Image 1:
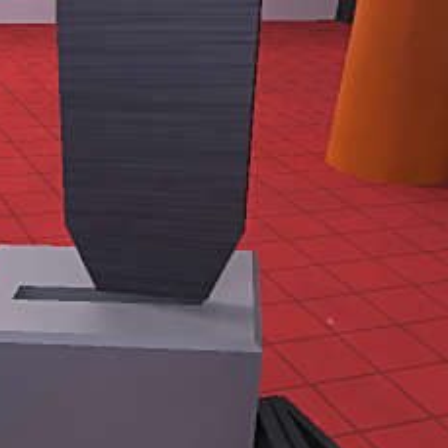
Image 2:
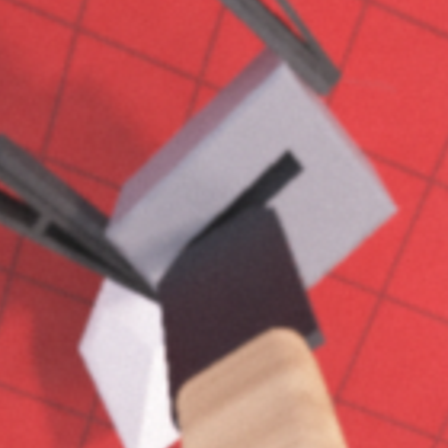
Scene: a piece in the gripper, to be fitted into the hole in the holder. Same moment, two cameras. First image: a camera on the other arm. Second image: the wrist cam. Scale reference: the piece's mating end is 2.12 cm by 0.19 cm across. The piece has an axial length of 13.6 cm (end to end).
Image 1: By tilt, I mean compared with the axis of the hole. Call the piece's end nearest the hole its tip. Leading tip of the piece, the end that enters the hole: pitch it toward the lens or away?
Away
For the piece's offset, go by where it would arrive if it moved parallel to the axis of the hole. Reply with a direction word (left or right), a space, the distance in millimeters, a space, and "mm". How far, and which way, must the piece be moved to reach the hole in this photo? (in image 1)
left 5 mm
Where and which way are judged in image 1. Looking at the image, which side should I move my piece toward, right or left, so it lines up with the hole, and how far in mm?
Left, 5 mm
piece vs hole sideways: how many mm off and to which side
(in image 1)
5 mm, right
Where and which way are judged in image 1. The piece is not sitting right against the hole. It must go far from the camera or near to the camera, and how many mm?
Far from the camera, by 1 mm.
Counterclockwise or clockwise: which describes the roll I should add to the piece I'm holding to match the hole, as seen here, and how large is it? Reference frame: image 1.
Counterclockwise, 9°.
